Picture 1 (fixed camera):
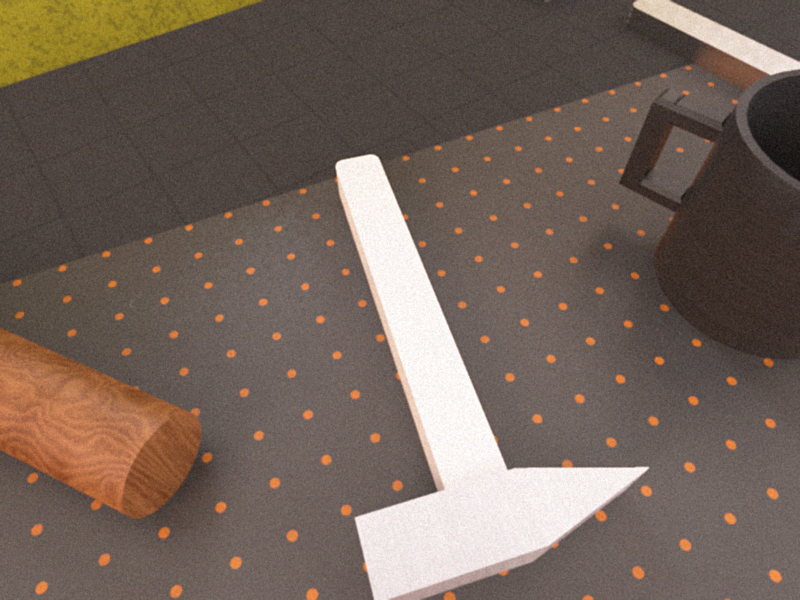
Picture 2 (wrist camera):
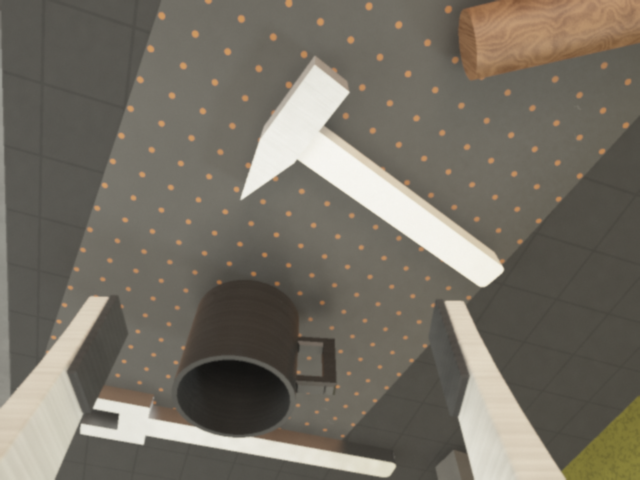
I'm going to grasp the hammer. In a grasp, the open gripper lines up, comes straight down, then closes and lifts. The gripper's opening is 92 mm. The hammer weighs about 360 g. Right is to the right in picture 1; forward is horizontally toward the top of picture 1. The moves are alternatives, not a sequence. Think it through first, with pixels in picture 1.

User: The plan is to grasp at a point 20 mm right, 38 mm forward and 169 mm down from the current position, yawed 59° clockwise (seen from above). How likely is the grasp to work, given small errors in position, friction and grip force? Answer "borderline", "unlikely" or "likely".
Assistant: Open fingertips: (525, 545) and (522, 306)
Their height above the table: 11 mm
Way in: a finger hits the hammer at (555, 540).
Answer: unlikely

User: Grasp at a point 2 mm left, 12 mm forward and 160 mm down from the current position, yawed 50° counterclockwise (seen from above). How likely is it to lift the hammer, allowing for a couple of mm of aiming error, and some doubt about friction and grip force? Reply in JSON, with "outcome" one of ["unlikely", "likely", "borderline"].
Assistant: Open fingertips: (329, 505) and (603, 444)
Their height above the table: 19 mm
Way in: clear.
The fingers overlap it by 4 mm from their tips.
They meet a corner or a slope.
That's too steep for friction to hold.
Answer: {"outcome": "unlikely"}

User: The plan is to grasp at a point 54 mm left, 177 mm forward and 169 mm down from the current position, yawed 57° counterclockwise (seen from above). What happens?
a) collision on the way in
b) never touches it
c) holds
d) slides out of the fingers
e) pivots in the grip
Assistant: Open fingertips: (252, 179) and (425, 137)
Their height above the table: 10 mm
Way in: clear.
Between the pads: nothing. They close 3 mm to the side of it.
Answer: b
